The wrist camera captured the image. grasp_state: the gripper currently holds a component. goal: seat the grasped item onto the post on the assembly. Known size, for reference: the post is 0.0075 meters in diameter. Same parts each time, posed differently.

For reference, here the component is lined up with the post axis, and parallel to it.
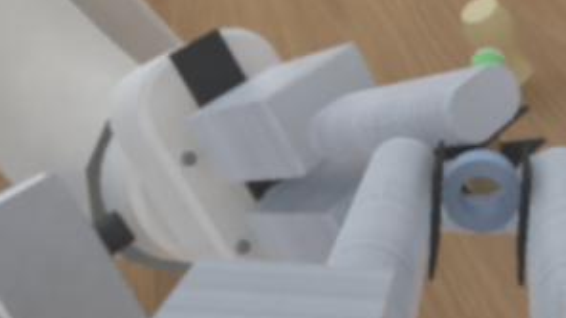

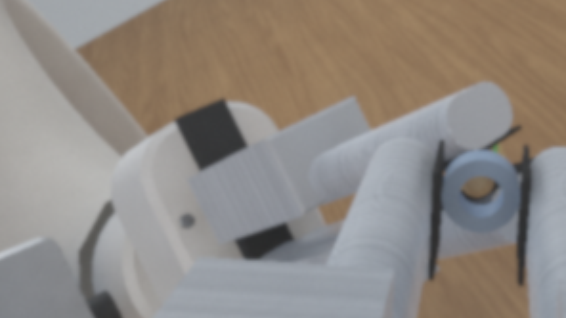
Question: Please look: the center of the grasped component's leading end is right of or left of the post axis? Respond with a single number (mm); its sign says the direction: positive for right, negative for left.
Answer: +1.0

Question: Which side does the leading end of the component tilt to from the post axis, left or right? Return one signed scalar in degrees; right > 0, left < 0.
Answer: -1

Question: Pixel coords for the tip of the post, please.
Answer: (476, 181)

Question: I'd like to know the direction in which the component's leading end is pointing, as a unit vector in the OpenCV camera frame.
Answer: [0.00, -0.27, 0.96]

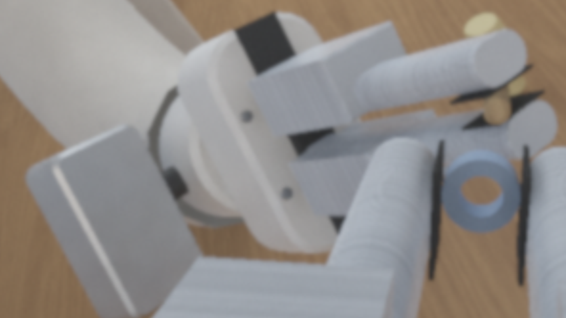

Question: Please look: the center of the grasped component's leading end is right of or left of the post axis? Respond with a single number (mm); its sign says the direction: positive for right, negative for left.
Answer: -3.2

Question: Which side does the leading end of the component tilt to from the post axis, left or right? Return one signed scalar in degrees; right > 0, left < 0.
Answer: 0

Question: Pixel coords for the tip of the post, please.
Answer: (497, 113)

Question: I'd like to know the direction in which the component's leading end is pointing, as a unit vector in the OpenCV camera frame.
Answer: [0.03, -0.26, 0.96]

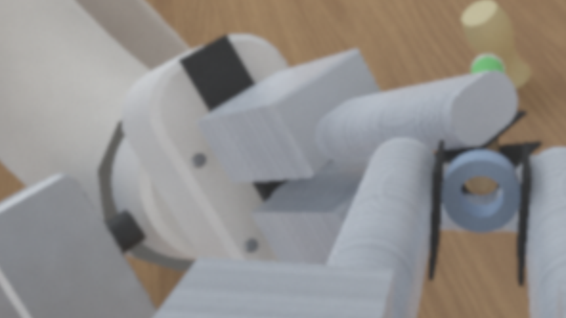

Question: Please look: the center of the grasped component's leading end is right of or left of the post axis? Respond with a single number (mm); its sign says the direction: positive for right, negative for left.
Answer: +0.1

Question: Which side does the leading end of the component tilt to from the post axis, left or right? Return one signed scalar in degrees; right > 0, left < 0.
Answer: 0

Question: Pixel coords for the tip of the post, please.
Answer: (481, 182)

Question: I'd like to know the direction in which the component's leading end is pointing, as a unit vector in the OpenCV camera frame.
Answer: [0.03, -0.26, 0.96]

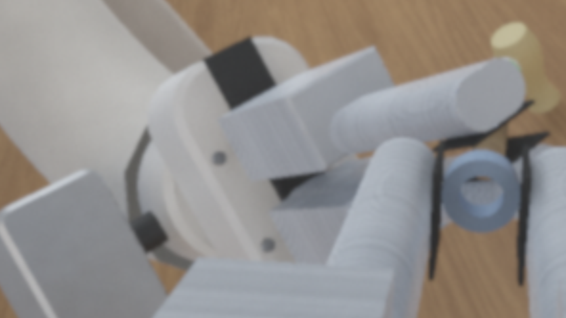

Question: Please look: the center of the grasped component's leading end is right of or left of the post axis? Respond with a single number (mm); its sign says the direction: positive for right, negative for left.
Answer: +0.1

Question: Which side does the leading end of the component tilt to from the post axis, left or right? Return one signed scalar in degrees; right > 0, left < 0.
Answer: -3

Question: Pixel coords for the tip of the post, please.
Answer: (485, 166)

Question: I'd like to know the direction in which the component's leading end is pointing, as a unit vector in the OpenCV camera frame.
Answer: [0.03, -0.26, 0.96]

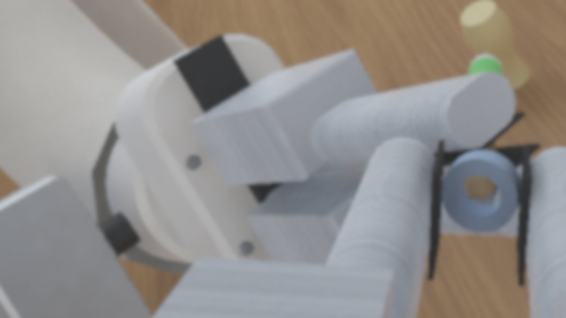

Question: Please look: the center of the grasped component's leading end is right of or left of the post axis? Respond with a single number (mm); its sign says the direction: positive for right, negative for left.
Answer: +1.4

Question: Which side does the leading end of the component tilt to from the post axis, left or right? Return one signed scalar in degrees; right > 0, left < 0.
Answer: +11

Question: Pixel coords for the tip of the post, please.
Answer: (478, 185)

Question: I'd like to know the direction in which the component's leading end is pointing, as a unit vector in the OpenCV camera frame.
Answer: [0.23, -0.24, 0.94]

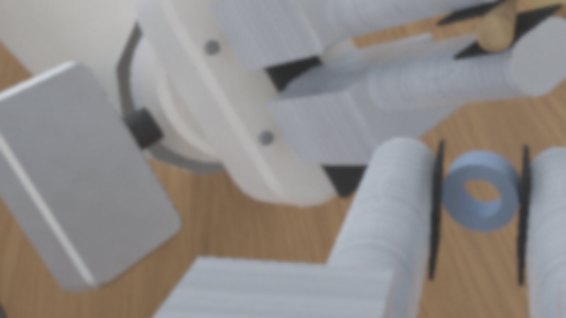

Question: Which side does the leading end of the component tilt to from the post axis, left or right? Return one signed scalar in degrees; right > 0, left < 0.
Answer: +5

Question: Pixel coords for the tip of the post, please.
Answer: (494, 36)

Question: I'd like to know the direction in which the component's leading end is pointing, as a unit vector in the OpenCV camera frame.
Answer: [0.19, -0.41, 0.89]

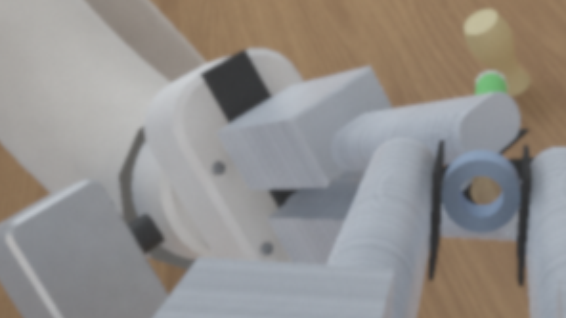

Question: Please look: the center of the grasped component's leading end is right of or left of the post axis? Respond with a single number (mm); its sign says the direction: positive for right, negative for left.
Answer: -1.3

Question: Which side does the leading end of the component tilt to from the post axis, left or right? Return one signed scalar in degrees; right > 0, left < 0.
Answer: 0

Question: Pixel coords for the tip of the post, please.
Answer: (486, 195)

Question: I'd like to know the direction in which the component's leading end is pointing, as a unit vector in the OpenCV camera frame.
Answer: [0.03, -0.26, 0.96]
